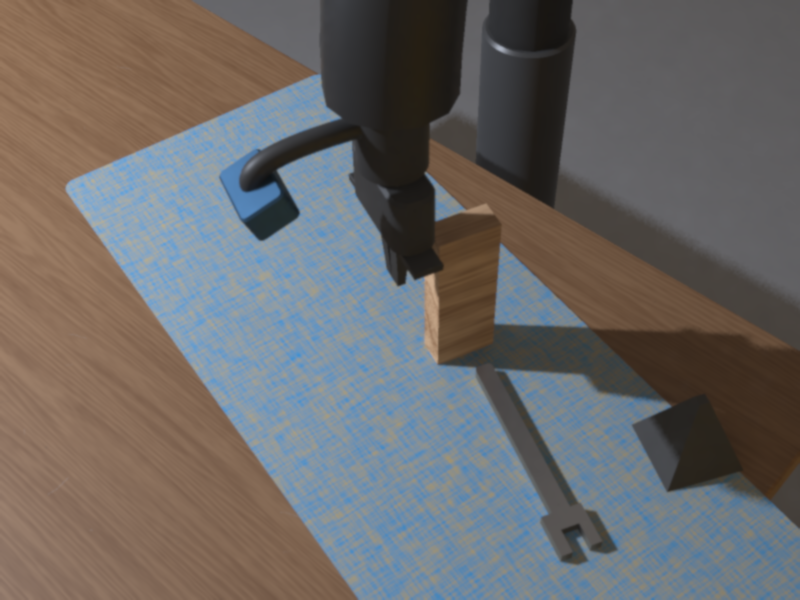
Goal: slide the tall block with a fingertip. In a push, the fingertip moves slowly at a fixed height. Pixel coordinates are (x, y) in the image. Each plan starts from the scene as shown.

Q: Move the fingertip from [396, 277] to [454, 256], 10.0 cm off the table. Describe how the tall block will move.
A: It starts to tip over.

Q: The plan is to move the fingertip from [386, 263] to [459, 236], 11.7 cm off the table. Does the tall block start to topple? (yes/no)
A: yes
